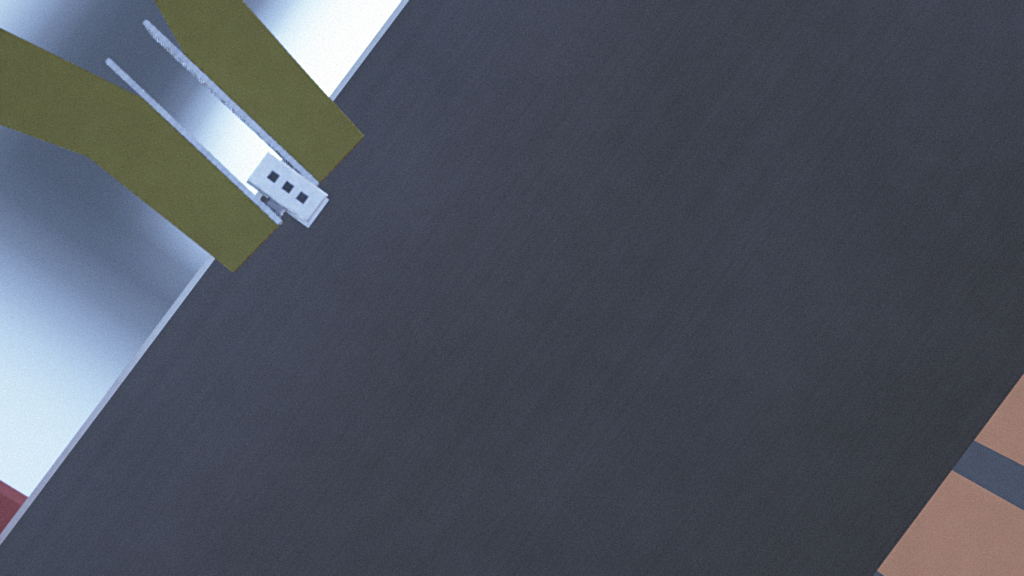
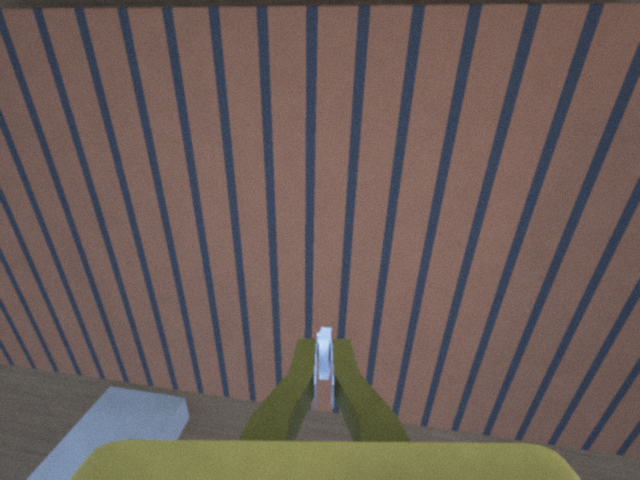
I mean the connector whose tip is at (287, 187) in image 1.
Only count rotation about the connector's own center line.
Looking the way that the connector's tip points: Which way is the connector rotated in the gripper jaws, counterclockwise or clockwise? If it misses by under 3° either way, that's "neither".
Clockwise
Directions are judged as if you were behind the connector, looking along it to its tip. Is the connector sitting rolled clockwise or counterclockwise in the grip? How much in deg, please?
Clockwise, 7°
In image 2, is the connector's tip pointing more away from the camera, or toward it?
Away
